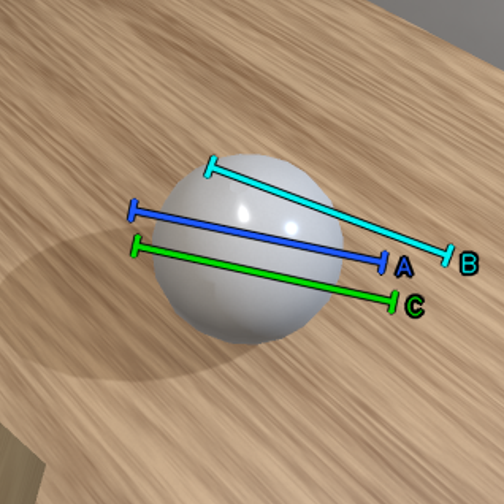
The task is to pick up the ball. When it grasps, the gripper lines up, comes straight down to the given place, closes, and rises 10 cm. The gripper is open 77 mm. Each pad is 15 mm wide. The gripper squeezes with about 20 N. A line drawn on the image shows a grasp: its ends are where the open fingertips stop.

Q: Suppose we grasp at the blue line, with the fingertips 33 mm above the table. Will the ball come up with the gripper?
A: Yes
